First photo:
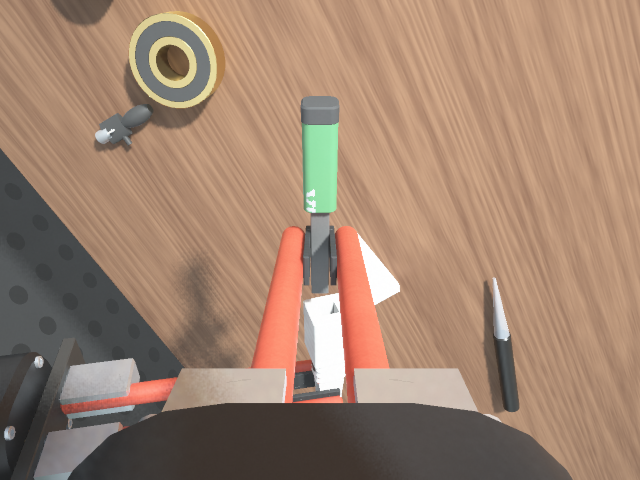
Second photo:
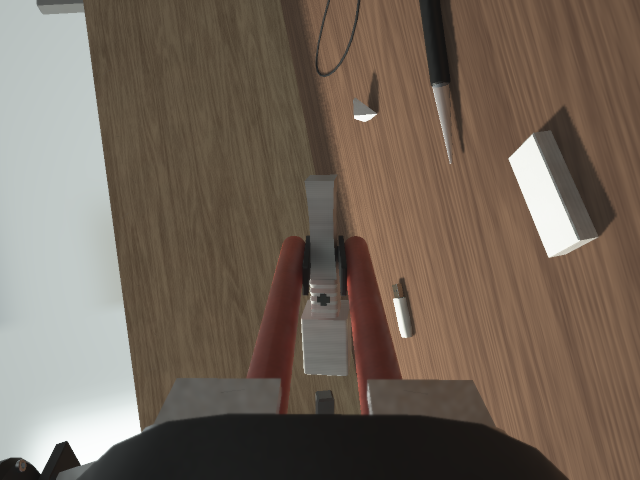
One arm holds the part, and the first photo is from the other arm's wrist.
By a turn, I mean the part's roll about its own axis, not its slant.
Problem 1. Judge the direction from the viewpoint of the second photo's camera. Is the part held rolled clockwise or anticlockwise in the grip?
clockwise
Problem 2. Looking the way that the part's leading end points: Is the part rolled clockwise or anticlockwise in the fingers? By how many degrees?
7.5° clockwise
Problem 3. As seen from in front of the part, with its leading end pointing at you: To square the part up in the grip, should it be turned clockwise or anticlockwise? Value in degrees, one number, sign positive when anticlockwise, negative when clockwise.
-7.5
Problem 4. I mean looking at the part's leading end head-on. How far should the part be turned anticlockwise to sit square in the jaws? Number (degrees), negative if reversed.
-7.5
